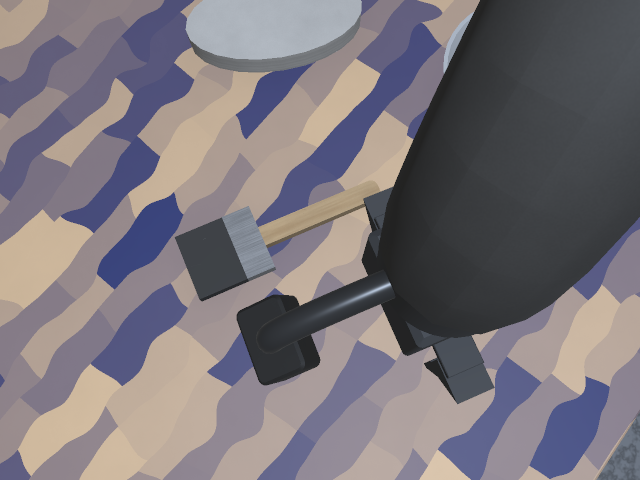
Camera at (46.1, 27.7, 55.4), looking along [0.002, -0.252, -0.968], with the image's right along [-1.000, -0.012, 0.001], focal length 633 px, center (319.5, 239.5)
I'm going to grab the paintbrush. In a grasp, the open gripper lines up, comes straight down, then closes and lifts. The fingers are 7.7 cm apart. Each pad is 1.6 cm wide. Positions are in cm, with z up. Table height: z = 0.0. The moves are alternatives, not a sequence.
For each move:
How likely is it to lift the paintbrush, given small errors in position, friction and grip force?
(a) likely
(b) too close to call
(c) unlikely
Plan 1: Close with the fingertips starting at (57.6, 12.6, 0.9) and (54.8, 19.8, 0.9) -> b
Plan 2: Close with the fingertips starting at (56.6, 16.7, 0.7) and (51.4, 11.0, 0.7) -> c
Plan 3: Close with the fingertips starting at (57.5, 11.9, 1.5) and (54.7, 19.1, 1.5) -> c
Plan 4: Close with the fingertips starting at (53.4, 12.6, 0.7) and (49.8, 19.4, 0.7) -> c
